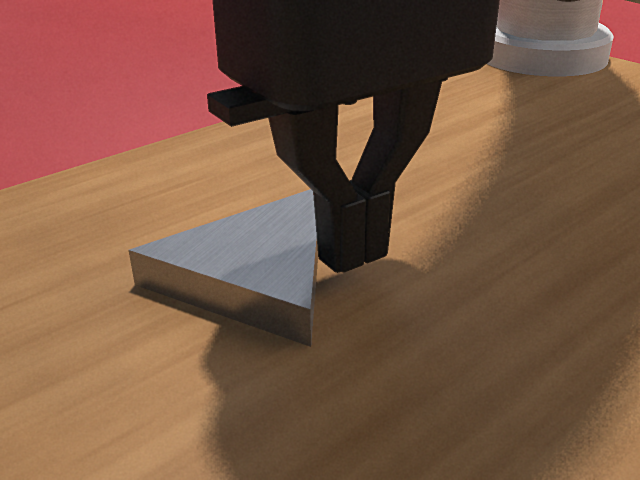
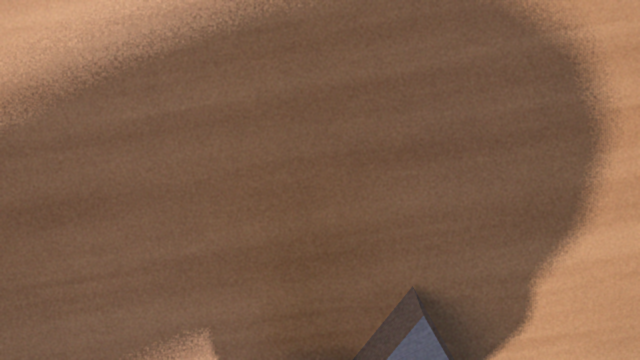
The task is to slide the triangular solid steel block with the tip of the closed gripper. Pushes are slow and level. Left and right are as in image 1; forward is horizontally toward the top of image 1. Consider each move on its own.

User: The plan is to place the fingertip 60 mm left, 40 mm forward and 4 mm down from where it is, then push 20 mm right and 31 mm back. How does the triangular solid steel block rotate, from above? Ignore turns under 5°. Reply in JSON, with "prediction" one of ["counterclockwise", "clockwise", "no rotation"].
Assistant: {"prediction": "no rotation"}

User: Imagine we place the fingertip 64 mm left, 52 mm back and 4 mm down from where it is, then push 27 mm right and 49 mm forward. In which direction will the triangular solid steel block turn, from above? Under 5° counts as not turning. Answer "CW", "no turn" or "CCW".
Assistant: no turn

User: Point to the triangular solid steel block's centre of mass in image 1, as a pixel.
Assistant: (255, 260)
